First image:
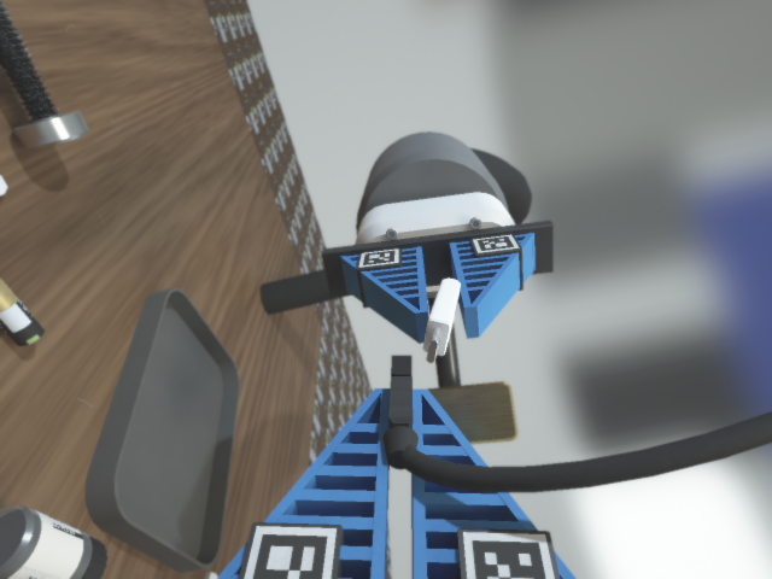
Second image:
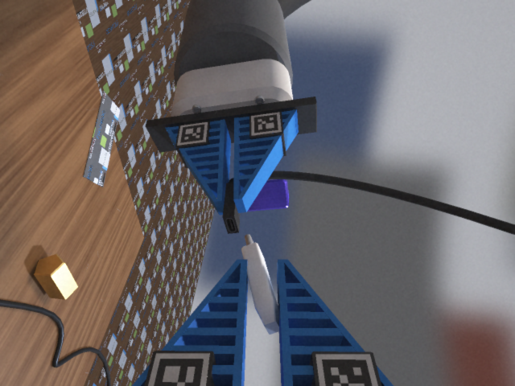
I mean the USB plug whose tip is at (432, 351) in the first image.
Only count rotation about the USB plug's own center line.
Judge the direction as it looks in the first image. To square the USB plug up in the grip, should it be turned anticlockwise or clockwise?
Anticlockwise
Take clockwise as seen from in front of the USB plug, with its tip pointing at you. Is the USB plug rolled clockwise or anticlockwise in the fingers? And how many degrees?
Clockwise, 15 degrees
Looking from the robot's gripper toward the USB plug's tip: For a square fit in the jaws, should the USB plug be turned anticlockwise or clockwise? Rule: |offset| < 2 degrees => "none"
Clockwise
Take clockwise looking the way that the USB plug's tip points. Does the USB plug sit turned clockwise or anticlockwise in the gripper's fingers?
Anticlockwise
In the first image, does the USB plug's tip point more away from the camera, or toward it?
Toward
